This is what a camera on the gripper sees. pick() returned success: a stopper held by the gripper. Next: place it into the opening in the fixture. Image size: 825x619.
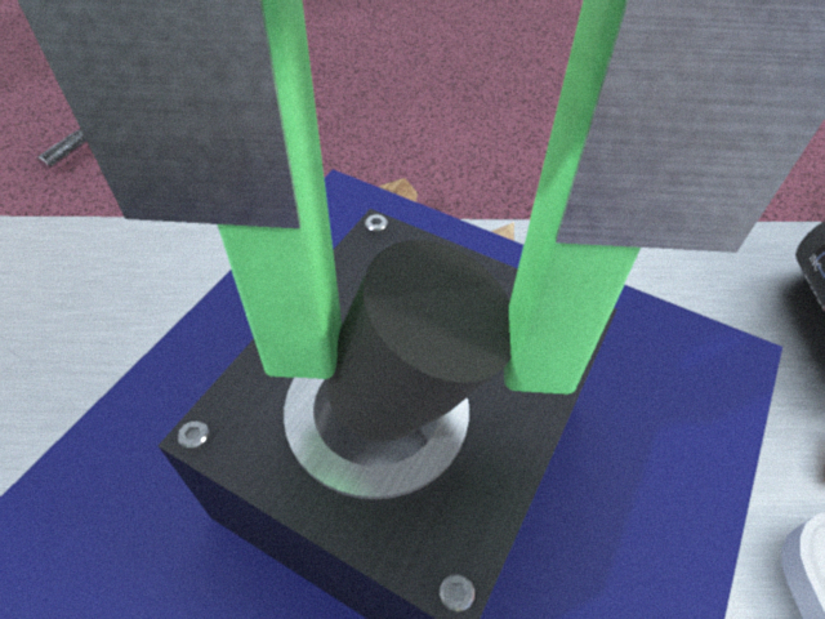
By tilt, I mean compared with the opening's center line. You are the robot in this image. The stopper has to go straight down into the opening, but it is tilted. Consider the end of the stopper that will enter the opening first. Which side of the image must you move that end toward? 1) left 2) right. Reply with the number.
2

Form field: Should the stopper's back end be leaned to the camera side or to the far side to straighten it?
The back end should be leaned 3° to the far side.
